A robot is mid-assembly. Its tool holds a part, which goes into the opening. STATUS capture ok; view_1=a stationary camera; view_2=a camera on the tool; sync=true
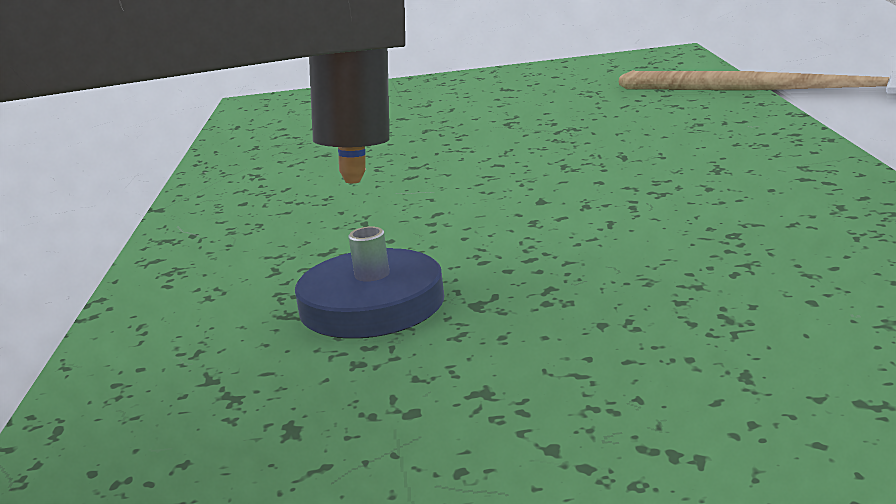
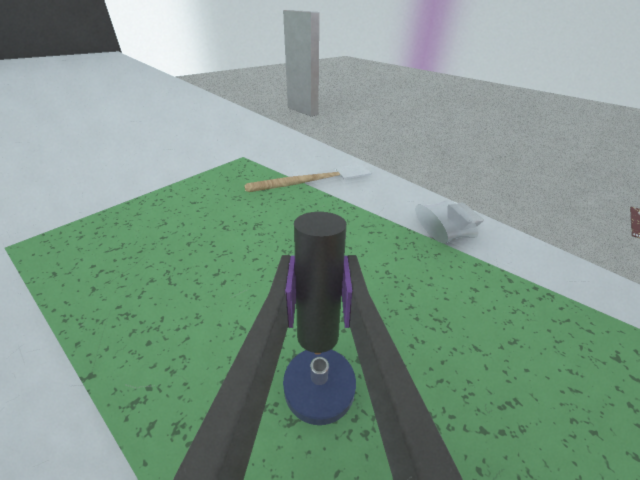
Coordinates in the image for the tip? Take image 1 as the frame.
(352, 181)
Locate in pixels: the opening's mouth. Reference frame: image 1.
(366, 232)
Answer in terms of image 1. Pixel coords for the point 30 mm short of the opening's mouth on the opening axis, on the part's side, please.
(350, 130)
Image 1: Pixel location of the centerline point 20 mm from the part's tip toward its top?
(350, 109)
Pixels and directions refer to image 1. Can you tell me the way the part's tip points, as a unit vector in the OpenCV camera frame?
[0.00, 0.95, 0.30]
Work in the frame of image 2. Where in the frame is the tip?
(317, 351)
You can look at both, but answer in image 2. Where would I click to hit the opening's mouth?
(319, 365)
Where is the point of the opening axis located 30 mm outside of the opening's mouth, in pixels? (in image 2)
(320, 333)
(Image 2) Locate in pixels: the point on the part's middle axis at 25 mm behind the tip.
(318, 316)
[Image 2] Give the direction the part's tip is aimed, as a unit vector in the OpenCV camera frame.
[-0.02, 0.86, 0.51]
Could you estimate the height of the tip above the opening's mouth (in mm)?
15.2
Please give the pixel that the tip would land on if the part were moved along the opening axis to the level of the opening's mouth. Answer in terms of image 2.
(317, 366)
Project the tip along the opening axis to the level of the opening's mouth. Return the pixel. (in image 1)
(360, 232)
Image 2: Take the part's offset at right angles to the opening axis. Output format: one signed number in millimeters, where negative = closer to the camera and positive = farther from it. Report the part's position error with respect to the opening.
-1.0
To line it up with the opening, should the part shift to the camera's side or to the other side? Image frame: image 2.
the other side
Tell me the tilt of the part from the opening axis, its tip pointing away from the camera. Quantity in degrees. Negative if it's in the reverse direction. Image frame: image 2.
-8
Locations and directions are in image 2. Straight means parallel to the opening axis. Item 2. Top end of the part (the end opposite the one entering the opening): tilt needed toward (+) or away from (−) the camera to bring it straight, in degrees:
8°
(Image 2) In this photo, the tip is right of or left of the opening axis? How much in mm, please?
1.3 mm left
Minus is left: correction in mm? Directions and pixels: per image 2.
1.3 mm
